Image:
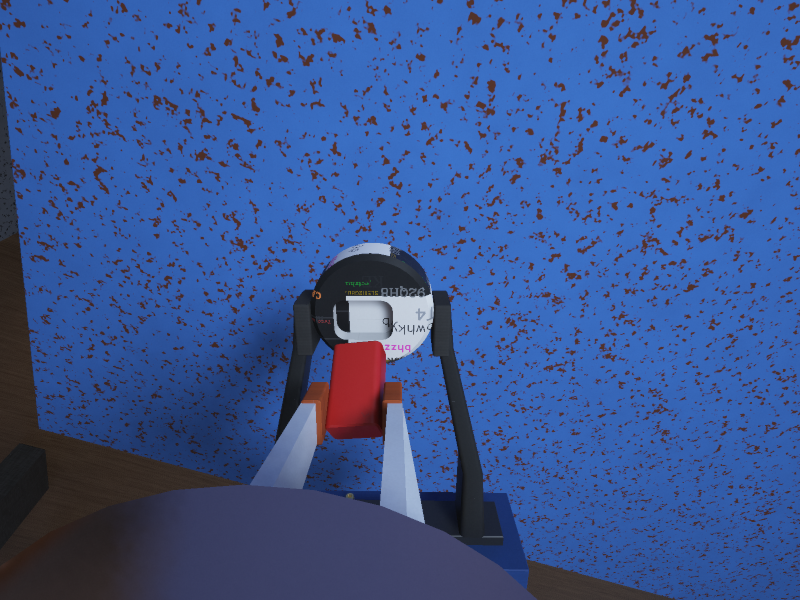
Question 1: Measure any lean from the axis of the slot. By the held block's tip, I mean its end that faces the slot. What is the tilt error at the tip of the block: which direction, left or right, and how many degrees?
Left, 6°
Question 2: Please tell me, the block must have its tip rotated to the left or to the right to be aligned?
To the right.
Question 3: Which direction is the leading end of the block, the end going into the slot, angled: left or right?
left
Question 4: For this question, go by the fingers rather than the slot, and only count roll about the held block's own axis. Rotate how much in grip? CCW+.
-10°
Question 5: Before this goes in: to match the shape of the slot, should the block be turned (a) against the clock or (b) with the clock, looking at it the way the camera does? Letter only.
b
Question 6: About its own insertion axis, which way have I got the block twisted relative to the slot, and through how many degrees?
Counterclockwise, through 9 degrees.
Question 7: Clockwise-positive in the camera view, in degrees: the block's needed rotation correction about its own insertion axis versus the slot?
9°
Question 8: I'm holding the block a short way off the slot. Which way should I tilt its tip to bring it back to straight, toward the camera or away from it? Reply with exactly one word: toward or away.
away
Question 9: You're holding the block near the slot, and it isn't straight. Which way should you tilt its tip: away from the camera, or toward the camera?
away
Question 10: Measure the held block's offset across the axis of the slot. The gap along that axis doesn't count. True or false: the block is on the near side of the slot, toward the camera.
False
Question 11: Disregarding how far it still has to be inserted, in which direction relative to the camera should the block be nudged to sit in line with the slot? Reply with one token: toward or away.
toward
